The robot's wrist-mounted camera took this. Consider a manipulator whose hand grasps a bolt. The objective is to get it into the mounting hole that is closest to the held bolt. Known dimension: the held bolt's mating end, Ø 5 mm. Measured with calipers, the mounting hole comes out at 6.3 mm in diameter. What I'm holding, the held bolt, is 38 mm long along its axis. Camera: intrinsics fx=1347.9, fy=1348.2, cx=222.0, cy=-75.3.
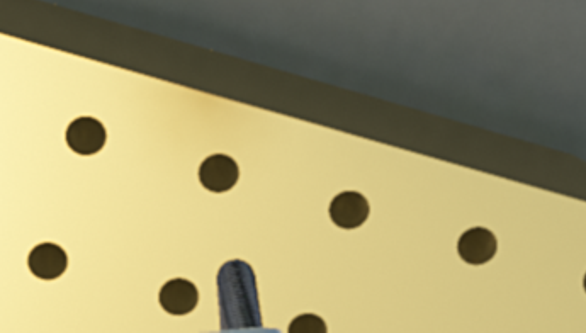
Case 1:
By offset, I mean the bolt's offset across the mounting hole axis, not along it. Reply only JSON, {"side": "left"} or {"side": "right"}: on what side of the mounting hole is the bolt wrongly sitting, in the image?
{"side": "right"}
